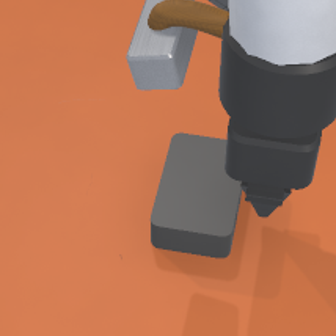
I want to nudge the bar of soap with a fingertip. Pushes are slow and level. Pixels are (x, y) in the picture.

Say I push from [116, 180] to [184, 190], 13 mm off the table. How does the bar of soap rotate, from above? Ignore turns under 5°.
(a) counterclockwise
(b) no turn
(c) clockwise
b
